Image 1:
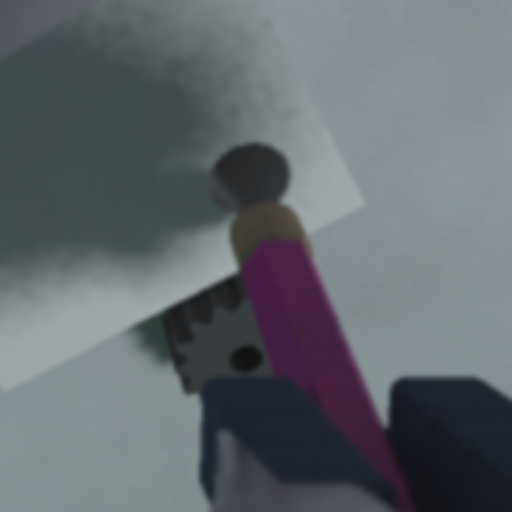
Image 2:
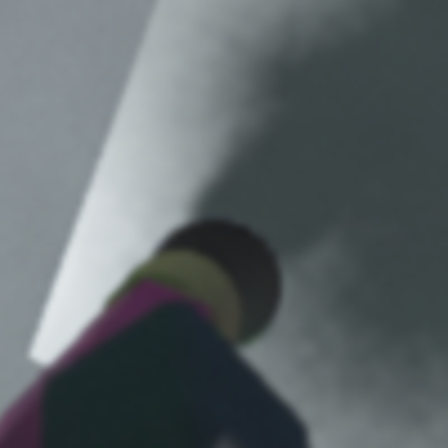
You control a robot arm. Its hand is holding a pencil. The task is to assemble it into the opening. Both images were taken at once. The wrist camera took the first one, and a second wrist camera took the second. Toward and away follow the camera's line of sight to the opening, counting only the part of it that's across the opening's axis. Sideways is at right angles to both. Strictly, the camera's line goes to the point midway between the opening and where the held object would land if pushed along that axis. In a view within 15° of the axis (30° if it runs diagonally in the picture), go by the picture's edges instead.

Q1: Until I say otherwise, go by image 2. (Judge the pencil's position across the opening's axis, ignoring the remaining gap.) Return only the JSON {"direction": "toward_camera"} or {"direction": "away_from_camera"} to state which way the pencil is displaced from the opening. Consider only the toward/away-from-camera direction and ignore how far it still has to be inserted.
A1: {"direction": "toward_camera"}
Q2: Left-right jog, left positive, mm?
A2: -1.6 mm
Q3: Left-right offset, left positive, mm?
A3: 1.6 mm
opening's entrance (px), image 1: (249, 180)
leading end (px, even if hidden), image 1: (263, 227)
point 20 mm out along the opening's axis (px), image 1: (285, 254)
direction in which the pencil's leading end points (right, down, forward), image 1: [0.00, -0.57, 0.82]
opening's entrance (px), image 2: (214, 287)
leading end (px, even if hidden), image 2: (182, 308)
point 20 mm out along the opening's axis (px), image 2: (174, 384)
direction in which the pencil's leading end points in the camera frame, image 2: [0.24, -0.39, 0.89]
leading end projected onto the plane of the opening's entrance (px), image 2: (201, 266)
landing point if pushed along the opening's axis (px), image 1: (247, 193)
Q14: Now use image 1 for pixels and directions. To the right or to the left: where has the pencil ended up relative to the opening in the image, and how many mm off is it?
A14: To the left, 1.0 mm
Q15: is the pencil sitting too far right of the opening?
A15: no
